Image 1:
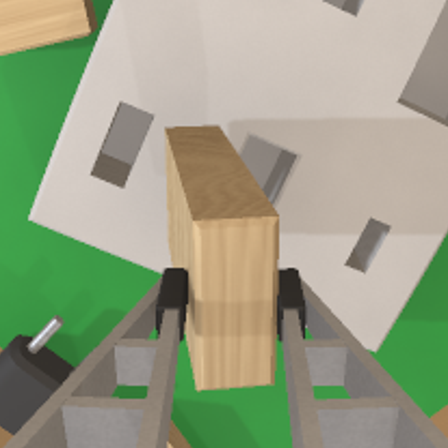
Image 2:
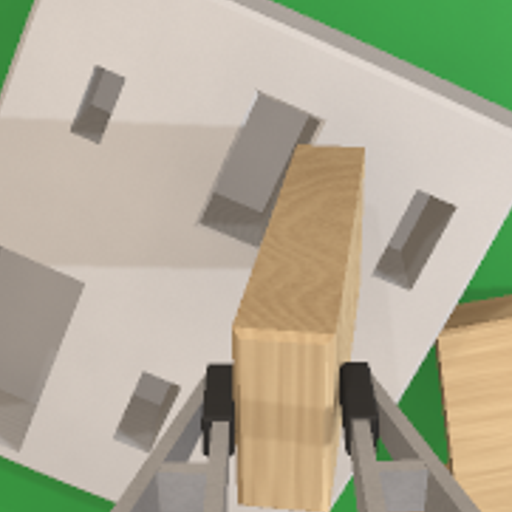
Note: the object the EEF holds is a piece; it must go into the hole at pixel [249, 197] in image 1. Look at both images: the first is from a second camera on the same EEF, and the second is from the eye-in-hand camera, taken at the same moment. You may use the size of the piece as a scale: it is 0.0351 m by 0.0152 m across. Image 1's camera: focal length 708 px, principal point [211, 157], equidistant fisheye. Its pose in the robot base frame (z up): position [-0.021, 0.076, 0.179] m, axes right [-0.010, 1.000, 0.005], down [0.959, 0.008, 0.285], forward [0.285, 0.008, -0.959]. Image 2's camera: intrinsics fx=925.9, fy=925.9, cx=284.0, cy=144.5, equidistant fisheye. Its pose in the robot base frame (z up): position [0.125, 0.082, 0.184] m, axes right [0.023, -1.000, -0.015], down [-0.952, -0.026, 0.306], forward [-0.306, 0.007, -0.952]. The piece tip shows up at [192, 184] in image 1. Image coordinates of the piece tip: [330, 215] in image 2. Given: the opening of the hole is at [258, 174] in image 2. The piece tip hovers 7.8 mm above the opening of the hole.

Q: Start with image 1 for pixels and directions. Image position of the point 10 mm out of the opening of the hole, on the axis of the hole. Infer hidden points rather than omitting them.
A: [251, 209]
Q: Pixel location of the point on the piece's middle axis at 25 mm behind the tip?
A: [202, 212]
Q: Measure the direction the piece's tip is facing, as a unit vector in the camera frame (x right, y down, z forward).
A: [-0.12, -0.25, 0.96]
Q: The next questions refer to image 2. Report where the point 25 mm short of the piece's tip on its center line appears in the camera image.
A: [319, 265]
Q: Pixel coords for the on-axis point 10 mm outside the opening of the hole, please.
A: [256, 189]
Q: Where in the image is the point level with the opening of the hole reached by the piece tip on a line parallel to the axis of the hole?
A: [329, 203]
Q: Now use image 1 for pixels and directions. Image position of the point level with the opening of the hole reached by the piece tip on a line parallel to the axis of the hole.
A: [193, 176]
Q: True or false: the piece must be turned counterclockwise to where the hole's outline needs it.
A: False
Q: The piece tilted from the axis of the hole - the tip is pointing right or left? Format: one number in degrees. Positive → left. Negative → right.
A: 7
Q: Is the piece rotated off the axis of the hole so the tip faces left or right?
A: left
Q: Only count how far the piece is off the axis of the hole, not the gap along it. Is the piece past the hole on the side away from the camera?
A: No
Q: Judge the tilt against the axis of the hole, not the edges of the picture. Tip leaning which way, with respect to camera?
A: Away from the camera.
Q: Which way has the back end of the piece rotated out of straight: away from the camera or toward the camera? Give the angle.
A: Toward the camera, 2°
